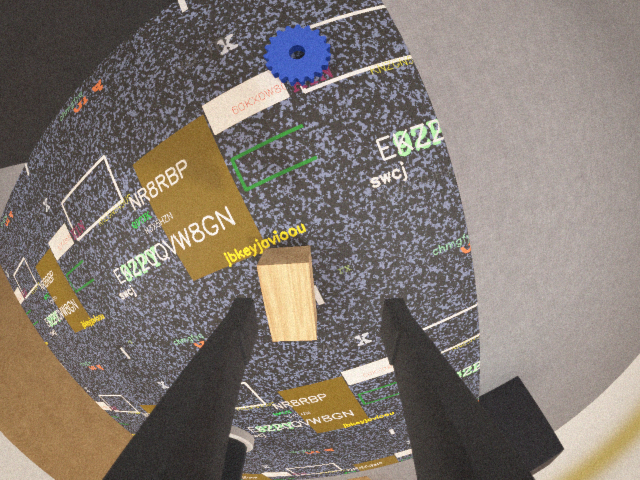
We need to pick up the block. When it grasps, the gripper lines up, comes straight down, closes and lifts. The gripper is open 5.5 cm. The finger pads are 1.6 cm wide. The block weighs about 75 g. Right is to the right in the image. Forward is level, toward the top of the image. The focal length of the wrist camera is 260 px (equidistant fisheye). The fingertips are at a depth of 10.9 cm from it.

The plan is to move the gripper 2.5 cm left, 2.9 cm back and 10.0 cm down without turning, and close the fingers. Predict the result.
It's held firmly, and lifts cleanly.
